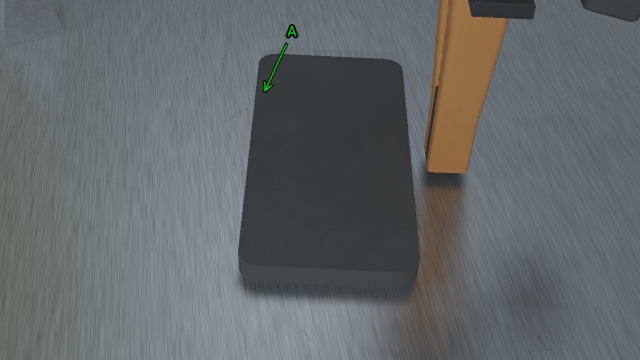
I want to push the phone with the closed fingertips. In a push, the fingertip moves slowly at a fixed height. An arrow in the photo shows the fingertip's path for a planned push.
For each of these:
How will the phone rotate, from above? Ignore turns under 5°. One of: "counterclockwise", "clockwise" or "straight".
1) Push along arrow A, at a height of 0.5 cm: counterclockwise
